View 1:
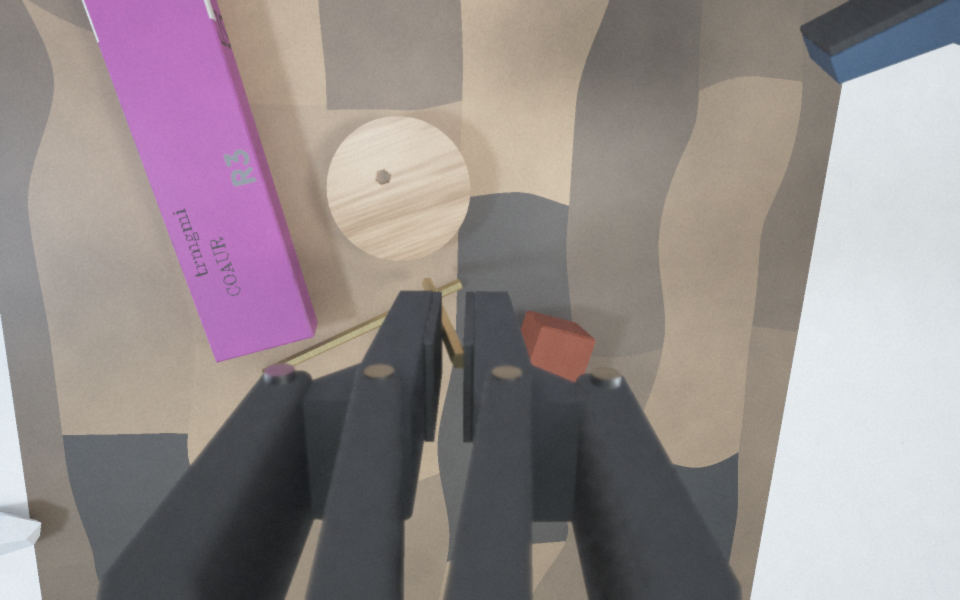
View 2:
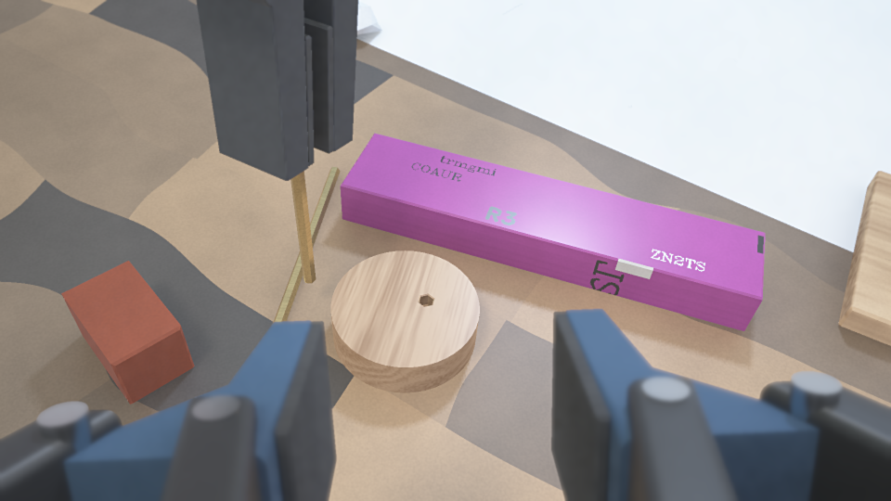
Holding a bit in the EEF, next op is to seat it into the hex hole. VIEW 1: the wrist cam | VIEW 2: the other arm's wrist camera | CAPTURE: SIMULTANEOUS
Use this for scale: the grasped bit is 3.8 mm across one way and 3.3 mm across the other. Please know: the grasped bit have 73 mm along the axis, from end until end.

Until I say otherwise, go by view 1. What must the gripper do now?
Roll the bit 19 degrees anticlockwise, as seen from its back end. Move the bit 13 mm to the left and 33 mm toward the top of the picture. Then push it straight in.
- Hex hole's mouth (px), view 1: (383, 177)
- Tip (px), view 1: (427, 282)
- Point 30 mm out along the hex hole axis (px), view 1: (386, 184)
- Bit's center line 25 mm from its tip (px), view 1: (435, 302)
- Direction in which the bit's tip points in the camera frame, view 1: [-0.17, -0.24, 0.96]
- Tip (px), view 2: (309, 279)
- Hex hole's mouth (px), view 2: (426, 300)
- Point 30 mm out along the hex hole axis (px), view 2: (430, 229)
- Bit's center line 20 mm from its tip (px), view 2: (304, 233)
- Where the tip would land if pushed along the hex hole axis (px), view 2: (309, 279)
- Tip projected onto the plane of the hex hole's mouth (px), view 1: (427, 282)
